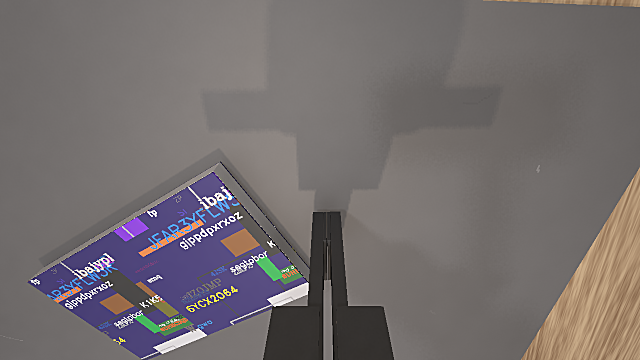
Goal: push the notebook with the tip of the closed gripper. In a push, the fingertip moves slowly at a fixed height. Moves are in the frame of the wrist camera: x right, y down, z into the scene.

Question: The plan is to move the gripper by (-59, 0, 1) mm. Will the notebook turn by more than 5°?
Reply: Yes
